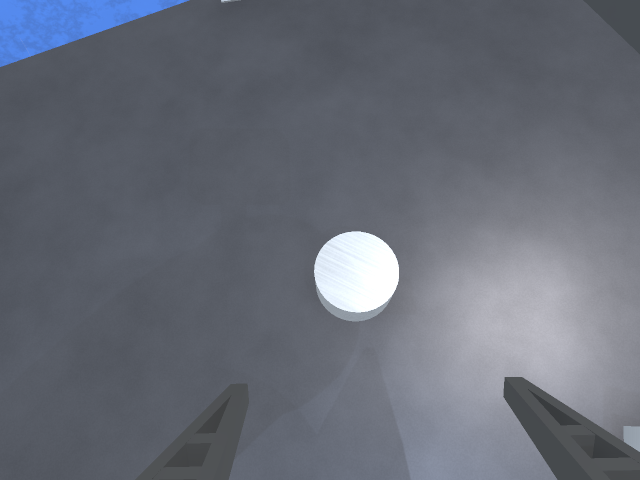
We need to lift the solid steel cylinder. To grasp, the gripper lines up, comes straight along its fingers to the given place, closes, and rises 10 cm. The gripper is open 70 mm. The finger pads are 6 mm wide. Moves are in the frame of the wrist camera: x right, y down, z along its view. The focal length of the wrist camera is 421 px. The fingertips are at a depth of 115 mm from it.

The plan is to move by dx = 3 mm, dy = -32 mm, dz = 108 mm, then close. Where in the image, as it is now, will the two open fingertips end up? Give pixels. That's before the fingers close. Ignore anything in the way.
(287, 259) and (419, 255)

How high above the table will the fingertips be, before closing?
22 mm

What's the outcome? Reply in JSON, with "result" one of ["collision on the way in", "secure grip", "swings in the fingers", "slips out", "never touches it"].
{"result": "secure grip"}

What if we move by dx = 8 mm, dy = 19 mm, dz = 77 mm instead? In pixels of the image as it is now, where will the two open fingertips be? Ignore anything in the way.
(293, 373) and (446, 369)

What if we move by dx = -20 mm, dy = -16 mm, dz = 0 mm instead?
(174, 334) and (429, 327)

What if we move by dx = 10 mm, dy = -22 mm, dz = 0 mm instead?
(284, 313) and (540, 306)

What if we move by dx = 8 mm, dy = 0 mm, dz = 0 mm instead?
(278, 393) and (534, 386)
